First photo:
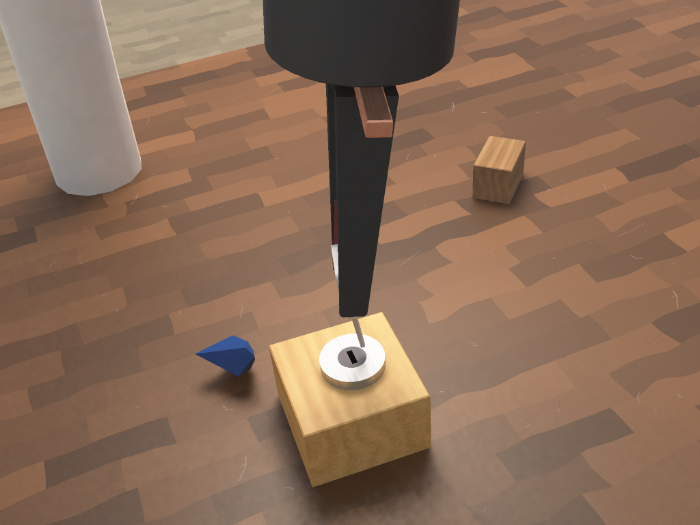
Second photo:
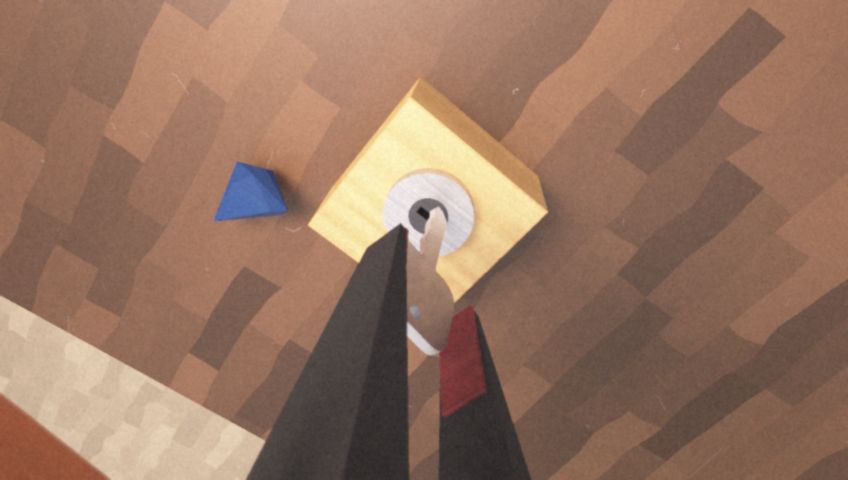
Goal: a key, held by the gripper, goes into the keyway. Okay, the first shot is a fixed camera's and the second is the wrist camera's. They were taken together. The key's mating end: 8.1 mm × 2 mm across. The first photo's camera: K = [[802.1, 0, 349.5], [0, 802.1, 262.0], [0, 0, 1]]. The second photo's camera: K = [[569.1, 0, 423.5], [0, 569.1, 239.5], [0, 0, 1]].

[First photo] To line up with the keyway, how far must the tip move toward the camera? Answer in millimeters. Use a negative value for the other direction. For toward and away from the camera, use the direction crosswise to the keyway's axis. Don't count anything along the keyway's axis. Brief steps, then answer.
The first photo: tip at (363, 345), keyway at (352, 357)
The second photo: tip at (438, 210), keyway at (428, 216)
Let g be the gap along the axis, d the offset away from the first photo's camera, and s the offset to the right in the first photo
s ≈ 5.9 mm
In the first photo it looks 5.1 mm out along the axis: 0.69 g + 0.72 d - 0.01 s = 5.1
In the second photo it looks -2.6 mm out along the axis: 0.41 g - 0.64 d - 0.65 s = -2.6
Solving: g = 5.7 mm, d = 1.7 mm
Final answer: 1.7

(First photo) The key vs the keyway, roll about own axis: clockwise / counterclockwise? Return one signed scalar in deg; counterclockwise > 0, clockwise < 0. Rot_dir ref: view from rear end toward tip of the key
-13

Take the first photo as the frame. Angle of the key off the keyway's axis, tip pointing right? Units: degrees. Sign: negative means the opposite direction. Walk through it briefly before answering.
Tip at (363, 345)
50 mm back along its center line: (340, 272)
If it were straight, that would be at (355, 264)
The difference has a component of 16.0 px left
At about 2.29 px/mm, that's 16.0 / 2.29 = 7.0 mm
Its rear end leans asin(7.0 / 50) = 8° that way, so its tip points right
Final answer: 8

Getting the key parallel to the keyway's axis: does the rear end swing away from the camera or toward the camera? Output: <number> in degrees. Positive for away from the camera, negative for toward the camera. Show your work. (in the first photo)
If it were straight, the key would be seen about 45° from end-on
It's seen about 41° from end-on
Its rear end leans 45 - 41 = 4° toward the camera, so its tip points away from the camera
Final answer: 4
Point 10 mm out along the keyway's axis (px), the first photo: (350, 342)
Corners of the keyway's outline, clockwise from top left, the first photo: (346, 351), (351, 350), (357, 362), (352, 364)
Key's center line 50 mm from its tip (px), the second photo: (412, 307)
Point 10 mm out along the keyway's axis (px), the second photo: (425, 228)
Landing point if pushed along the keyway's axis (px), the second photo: (439, 204)
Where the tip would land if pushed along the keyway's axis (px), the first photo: (363, 353)
